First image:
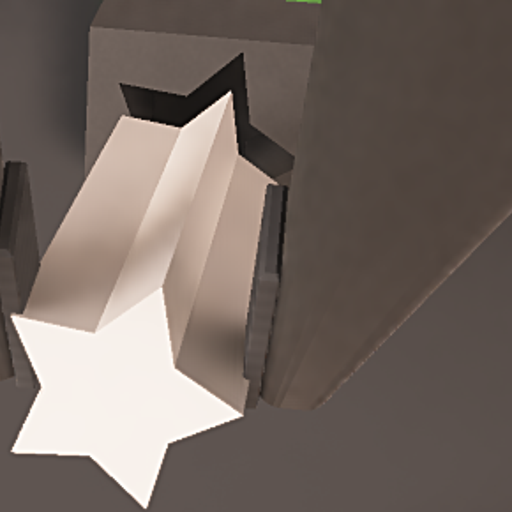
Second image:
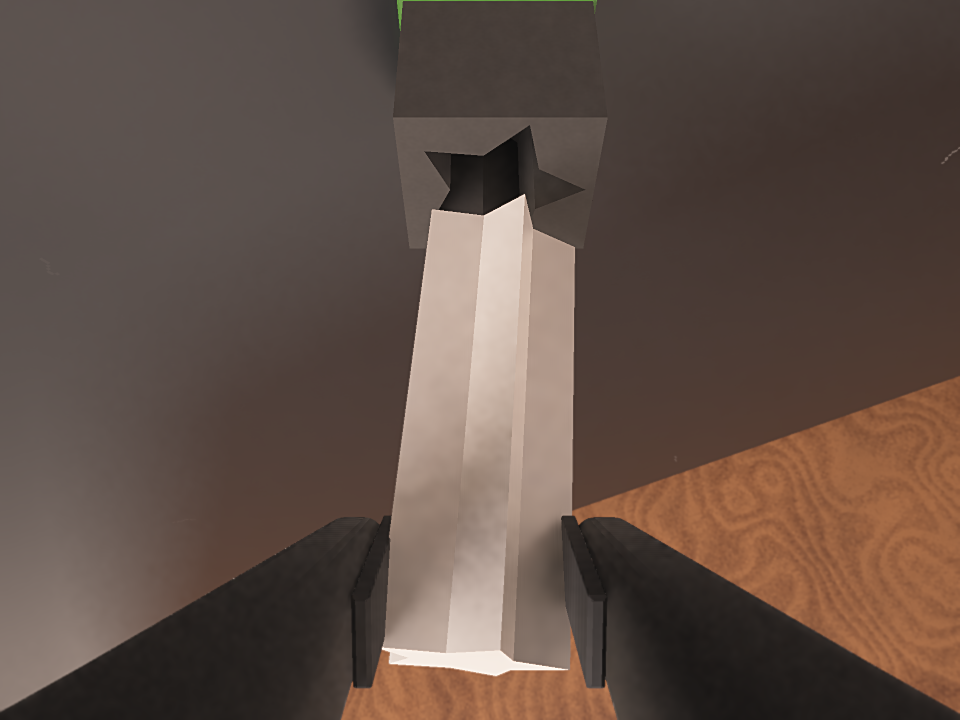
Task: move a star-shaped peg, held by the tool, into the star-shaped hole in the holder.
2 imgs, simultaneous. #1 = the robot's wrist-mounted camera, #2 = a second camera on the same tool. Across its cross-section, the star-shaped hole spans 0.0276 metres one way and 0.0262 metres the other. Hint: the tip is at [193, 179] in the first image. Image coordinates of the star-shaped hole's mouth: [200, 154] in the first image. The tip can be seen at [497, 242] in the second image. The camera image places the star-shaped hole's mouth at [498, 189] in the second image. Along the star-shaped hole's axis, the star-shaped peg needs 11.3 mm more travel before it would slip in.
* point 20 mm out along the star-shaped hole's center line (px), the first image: [192, 201]
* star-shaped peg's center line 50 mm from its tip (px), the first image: [133, 344]
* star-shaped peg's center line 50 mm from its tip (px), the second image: [473, 559]
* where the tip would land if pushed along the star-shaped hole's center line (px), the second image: [496, 189]
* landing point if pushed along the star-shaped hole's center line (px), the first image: [197, 154]
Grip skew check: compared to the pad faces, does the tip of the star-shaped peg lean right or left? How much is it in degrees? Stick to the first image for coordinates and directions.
right, 4°
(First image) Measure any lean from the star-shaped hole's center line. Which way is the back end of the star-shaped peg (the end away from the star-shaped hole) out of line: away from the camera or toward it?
Away from the camera
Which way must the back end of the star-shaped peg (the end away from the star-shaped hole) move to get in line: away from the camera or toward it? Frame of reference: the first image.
Toward it
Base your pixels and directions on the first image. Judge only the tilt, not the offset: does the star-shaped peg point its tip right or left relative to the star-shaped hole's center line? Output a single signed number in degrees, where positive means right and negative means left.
+4
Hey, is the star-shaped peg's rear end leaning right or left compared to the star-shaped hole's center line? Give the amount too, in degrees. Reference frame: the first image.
left, 4°
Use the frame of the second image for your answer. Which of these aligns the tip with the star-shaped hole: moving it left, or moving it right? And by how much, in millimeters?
0 mm
